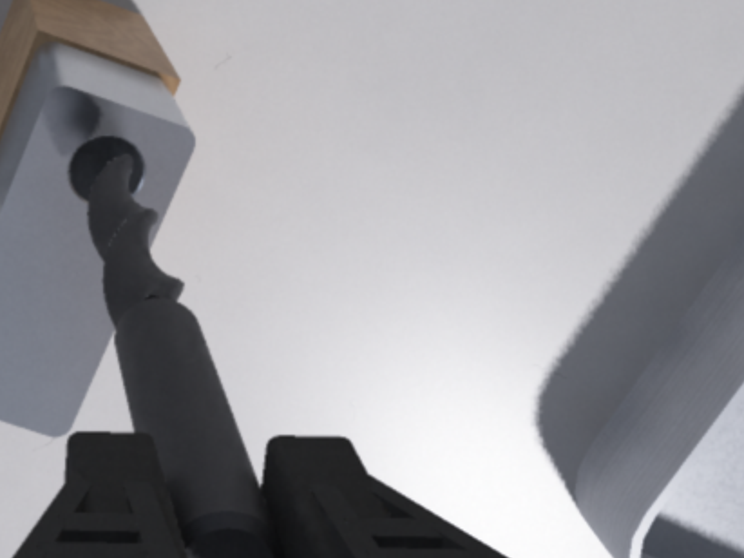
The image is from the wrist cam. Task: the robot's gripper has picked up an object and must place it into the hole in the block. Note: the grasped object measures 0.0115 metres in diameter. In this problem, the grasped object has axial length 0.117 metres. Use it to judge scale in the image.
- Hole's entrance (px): (106, 171)
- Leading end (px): (111, 180)
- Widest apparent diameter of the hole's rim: 75 px
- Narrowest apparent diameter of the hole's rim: 69 px
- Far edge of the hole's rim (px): (117, 204)
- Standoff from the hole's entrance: 6.8 mm
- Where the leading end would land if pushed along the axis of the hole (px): (106, 167)
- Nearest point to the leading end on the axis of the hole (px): (110, 184)
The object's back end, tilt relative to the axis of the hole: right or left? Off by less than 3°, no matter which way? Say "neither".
neither
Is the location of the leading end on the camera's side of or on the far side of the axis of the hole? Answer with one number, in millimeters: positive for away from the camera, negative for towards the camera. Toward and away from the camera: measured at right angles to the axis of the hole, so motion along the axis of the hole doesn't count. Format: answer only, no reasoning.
-0.8
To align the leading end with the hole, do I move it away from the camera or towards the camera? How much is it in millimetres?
0.8 mm away
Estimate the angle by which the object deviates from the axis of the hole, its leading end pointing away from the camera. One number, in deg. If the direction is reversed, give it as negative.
2
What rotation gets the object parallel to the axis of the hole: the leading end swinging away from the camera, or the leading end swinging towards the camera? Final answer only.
Towards
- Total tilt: 2°
